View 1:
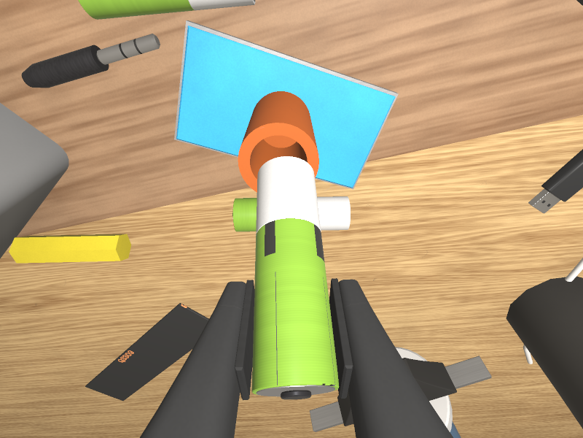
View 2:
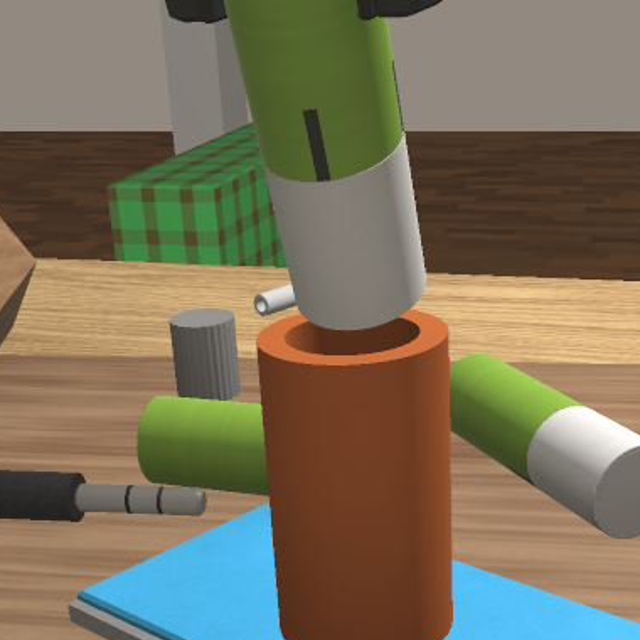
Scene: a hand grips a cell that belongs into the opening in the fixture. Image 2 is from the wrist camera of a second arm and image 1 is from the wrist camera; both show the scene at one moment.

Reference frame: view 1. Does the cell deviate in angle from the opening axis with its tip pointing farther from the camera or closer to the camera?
closer
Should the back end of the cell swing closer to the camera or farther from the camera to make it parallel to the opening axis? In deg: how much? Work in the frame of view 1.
closer, 21°
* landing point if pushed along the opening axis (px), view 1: [286, 167]
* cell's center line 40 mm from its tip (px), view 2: [314, 52]
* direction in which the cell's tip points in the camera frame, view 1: [-0.04, -0.82, 0.58]
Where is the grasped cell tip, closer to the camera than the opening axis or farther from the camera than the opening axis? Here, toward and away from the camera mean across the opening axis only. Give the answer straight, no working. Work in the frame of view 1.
farther
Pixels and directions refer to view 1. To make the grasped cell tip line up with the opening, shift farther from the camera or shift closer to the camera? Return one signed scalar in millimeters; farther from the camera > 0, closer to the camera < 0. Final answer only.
-1.7
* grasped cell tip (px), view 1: [285, 176]
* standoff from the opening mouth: 7.8 mm
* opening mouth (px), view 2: [352, 333]
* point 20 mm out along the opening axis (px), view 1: [277, 187]
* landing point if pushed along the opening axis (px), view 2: [363, 338]
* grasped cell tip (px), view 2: [361, 290]
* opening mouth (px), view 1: [278, 163]
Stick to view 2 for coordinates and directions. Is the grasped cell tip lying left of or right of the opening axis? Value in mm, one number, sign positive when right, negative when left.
+1.8
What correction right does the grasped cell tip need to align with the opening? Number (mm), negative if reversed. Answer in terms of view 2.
-1.8
